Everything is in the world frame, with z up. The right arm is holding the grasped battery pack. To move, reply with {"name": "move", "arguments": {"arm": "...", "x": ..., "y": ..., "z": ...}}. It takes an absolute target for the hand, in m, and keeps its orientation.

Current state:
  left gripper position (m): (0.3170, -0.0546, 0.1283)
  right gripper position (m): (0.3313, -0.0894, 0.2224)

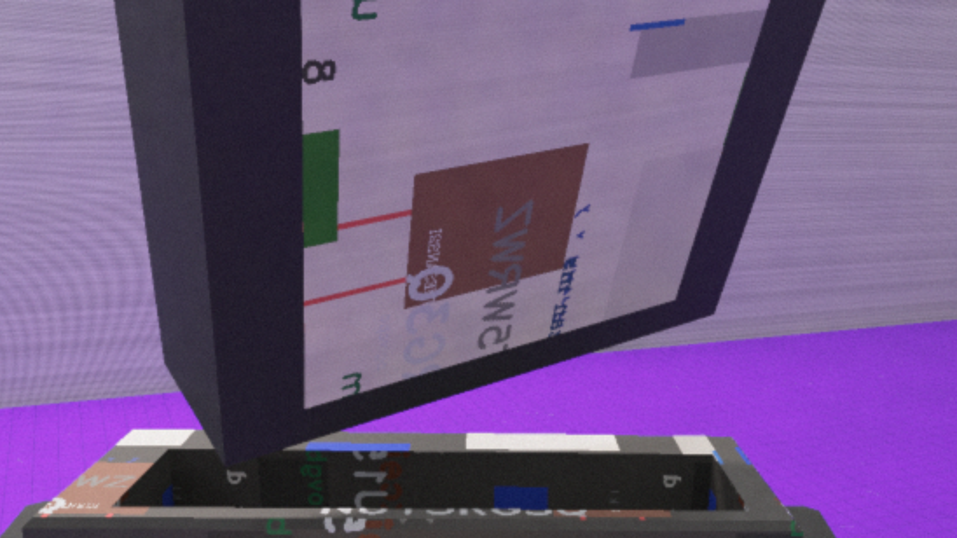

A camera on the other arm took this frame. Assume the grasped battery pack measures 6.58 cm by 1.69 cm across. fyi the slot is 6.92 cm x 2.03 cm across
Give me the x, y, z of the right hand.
(0.3313, -0.0894, 0.2224)
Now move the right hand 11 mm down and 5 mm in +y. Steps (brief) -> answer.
Now at (0.3313, -0.0894, 0.2224)
Move by (0.0000, 0.0050, -0.0110)
x: 0.3313 + 0.0000 = 0.3313
y: -0.0894 + 0.0050 = -0.0844
z: 0.2224 - 0.0110 = 0.2114
Answer: {"name": "move", "arguments": {"arm": "right", "x": 0.3313, "y": -0.0844, "z": 0.2114}}
